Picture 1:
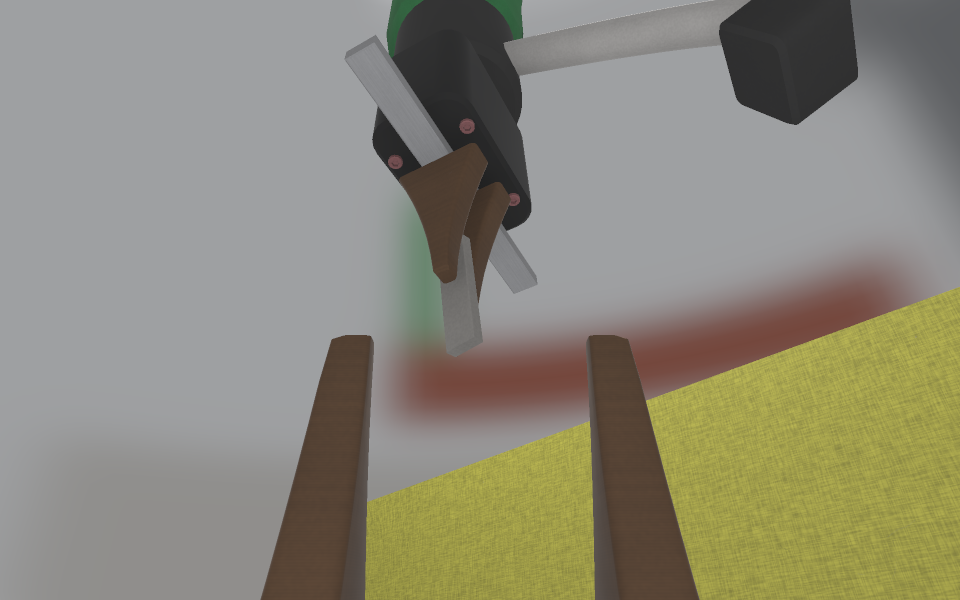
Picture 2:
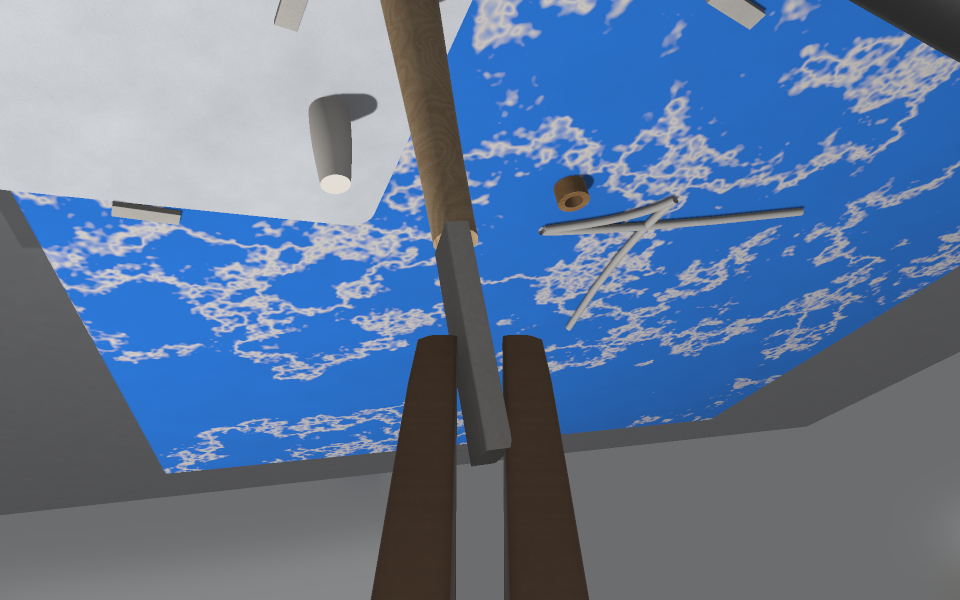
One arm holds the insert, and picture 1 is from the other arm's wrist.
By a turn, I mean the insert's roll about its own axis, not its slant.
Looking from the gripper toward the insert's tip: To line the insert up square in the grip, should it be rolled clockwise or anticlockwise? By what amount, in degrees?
13.5 degrees anticlockwise
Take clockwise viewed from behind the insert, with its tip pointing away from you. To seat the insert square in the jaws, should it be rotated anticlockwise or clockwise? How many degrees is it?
13.5 degrees anticlockwise
